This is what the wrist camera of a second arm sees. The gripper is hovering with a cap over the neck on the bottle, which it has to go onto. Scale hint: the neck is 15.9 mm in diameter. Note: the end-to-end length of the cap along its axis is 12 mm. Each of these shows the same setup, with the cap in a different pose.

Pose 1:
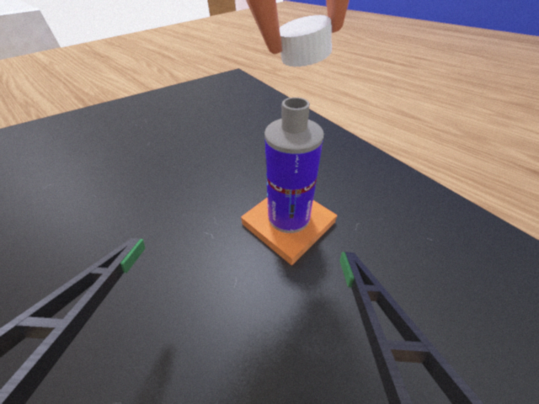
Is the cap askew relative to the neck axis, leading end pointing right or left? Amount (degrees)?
11 degrees right
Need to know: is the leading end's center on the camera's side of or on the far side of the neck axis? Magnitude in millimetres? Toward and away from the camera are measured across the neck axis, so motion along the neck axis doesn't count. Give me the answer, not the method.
8.6 mm to the camera's side
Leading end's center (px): (306, 55)

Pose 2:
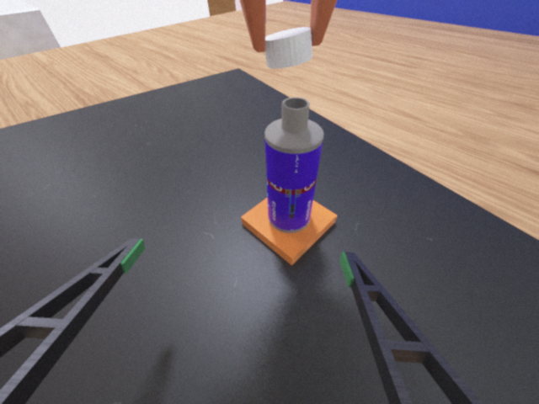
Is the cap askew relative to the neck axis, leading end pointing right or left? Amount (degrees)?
11 degrees right
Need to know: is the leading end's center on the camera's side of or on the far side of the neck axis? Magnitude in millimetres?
0.4 mm to the camera's side
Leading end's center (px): (289, 61)

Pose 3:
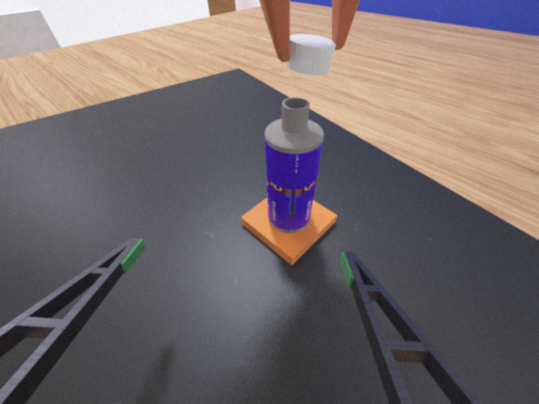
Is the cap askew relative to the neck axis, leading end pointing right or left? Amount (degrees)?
6 degrees left
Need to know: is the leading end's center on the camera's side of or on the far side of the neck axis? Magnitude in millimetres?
2.2 mm to the far side
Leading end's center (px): (307, 66)

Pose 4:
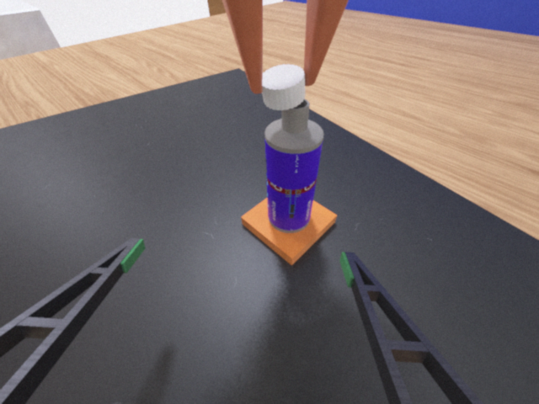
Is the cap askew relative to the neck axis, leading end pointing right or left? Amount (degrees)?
8 degrees right
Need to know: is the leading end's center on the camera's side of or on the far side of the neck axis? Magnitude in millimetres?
2.8 mm to the camera's side
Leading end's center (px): (284, 97)

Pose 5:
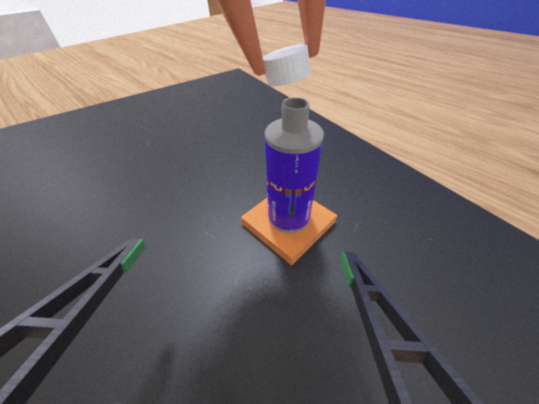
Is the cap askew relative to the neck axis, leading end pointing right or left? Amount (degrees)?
14 degrees right
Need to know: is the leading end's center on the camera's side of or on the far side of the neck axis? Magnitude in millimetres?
2.4 mm to the camera's side
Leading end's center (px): (288, 77)

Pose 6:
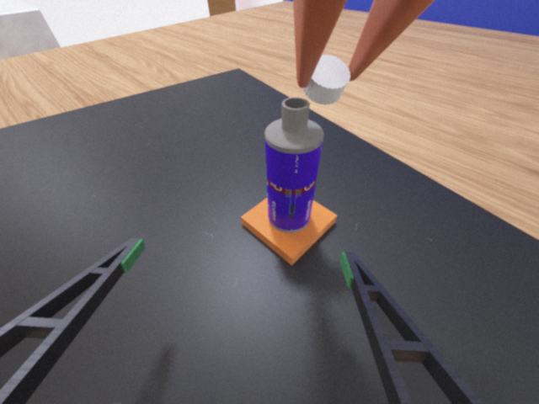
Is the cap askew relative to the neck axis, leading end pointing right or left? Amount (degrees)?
11 degrees left
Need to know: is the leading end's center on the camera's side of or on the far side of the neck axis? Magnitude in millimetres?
7.3 mm to the far side
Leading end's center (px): (322, 88)

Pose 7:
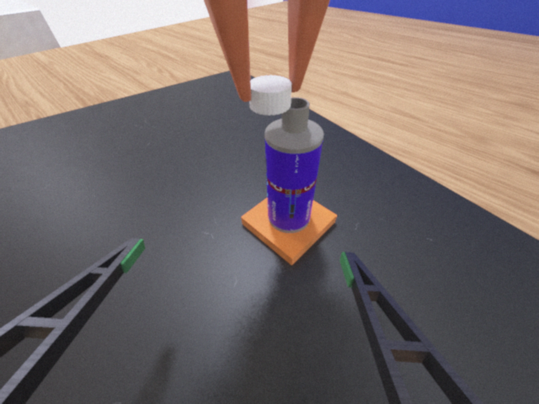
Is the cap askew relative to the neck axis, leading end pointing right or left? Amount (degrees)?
0 degrees
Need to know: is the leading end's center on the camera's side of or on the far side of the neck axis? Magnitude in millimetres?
3.2 mm to the camera's side
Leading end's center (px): (270, 105)

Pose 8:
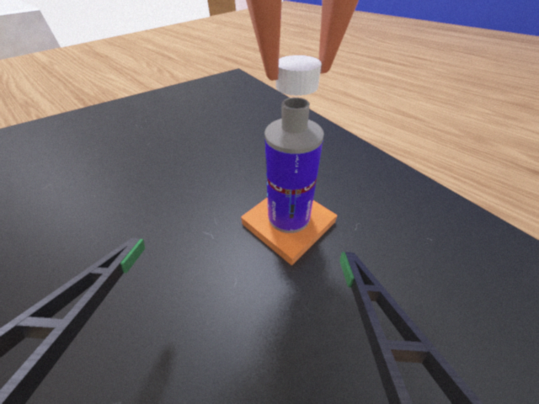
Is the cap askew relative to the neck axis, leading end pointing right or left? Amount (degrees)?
0 degrees
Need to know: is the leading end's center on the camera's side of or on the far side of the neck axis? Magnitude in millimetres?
0.0 mm
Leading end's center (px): (296, 86)
